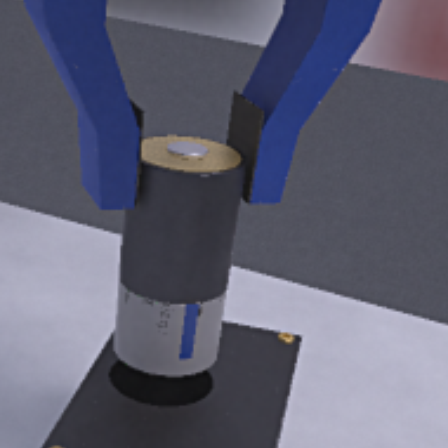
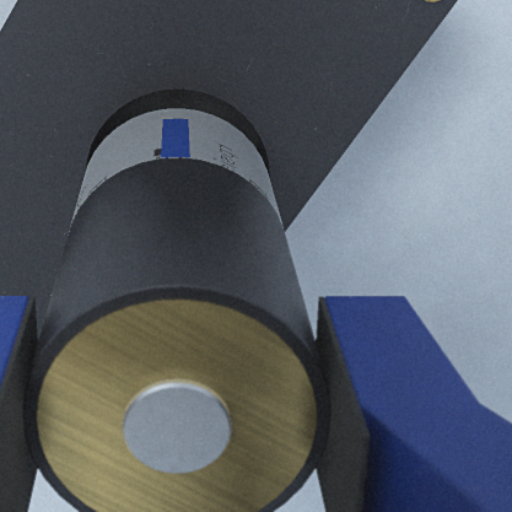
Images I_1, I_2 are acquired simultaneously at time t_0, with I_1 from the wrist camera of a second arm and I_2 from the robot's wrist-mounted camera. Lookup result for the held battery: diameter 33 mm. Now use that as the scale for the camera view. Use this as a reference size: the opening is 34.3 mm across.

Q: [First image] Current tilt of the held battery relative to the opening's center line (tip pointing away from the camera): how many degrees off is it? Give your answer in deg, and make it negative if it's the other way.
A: 0
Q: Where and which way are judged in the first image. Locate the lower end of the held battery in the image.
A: (165, 350)
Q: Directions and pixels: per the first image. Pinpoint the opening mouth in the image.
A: (161, 378)
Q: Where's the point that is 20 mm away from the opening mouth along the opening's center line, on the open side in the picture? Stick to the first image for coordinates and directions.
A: (167, 322)
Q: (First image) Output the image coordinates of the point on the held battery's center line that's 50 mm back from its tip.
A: (182, 193)
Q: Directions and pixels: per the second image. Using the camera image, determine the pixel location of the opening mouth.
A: (177, 177)
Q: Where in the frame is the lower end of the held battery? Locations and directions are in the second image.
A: (176, 198)
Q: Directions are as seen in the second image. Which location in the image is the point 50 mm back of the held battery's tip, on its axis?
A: (176, 363)
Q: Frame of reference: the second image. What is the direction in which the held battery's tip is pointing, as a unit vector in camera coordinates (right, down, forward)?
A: [0.00, -0.35, 0.94]
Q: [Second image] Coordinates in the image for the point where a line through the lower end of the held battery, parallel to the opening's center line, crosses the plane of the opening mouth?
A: (176, 176)
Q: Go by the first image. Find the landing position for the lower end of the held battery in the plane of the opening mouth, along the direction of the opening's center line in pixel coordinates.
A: (162, 378)
